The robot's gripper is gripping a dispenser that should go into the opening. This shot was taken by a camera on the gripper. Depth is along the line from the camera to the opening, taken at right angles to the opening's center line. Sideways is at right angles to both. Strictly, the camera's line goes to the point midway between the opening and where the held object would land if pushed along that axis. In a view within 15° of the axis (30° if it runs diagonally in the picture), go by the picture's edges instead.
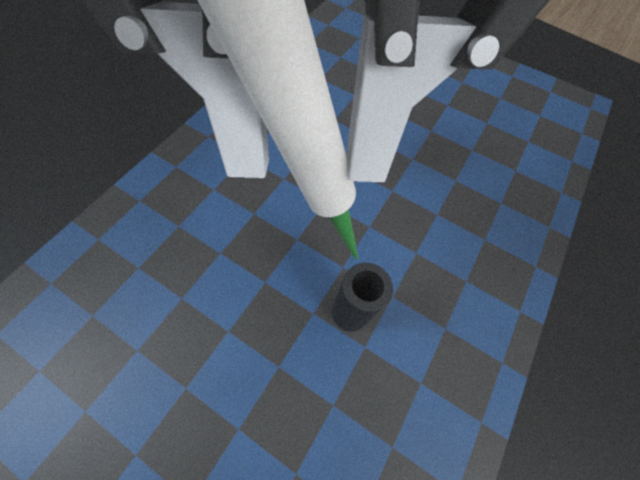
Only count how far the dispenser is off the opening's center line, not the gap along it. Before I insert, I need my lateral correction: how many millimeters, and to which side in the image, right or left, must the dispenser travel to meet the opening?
9.9 mm, right
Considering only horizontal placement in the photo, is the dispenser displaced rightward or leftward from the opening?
It's displaced leftward.
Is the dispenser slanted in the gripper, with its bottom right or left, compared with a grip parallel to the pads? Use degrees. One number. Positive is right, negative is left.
+18
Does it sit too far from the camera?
Yes.
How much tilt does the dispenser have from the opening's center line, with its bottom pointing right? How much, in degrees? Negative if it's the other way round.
+16
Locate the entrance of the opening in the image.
(368, 285)
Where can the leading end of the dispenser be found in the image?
(356, 257)
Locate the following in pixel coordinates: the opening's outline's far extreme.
(374, 272)
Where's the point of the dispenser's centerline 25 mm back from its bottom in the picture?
(345, 231)
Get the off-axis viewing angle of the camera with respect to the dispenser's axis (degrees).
24 degrees
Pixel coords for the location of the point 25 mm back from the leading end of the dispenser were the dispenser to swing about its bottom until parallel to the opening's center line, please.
(368, 230)
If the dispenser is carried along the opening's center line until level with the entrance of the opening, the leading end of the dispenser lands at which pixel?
(355, 260)
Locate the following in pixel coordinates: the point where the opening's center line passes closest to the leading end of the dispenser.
(369, 283)
